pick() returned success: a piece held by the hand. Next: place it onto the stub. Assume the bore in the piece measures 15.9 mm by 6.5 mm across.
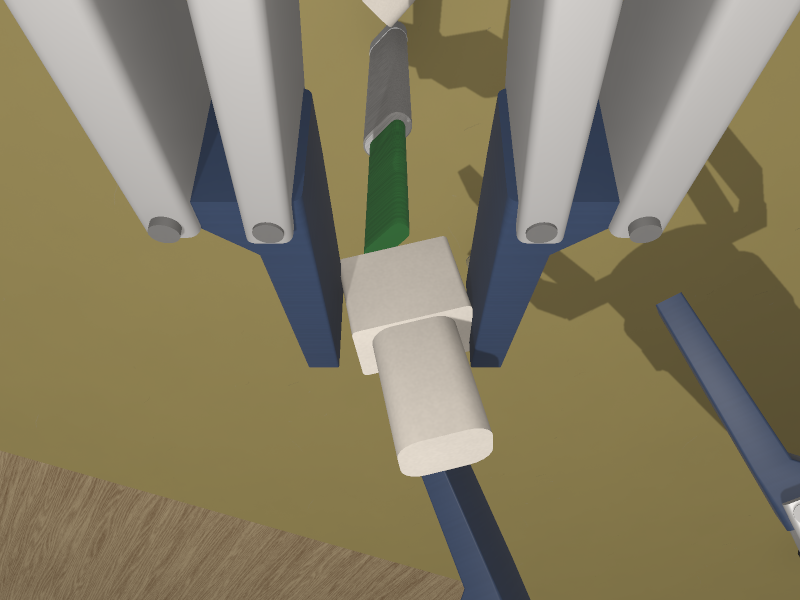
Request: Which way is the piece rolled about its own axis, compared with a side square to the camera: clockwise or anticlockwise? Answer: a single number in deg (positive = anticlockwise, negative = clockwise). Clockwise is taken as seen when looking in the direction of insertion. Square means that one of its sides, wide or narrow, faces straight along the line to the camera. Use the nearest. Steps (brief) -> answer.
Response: Across its leading end, its midline runs from [343, 282] to [448, 258]
Square to the camera, that would run from [344, 284] to [448, 256]
So it's rolled about 4° clockwise
Final answer: -4
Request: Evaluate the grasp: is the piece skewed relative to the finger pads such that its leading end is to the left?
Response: Yes
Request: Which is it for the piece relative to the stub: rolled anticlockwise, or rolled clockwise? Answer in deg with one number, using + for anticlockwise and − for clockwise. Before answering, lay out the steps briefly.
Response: Across its leading end, its midline runs from [343, 282] to [448, 258]
Matched to the stub, that would run from [359, 301] to [435, 238]
So it's rolled about 38° clockwise
Final answer: -38
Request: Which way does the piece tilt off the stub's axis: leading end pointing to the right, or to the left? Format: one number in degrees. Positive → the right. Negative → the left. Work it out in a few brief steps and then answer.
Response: Leading end at [396, 270]
30 mm back along its center line: [423, 370]
If it were straight, that would be at [397, 357]
The difference has a component of 26.9 px to the right
At about 4.73 px/mm, that's 26.9 / 4.73 = 5.7 mm
Its back end leans asin(5.7 / 30) = 11° that way, so its leading end points to the left
Final answer: -11
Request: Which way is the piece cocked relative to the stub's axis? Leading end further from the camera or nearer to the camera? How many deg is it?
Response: Nearer, 10°
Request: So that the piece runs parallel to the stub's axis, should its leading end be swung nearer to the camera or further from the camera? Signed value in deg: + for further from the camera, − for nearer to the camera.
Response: 10
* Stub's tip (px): [386, 243]
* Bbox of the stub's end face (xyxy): [363, 223, 409, 262]
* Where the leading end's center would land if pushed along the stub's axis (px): [395, 243]
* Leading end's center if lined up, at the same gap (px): [386, 271]
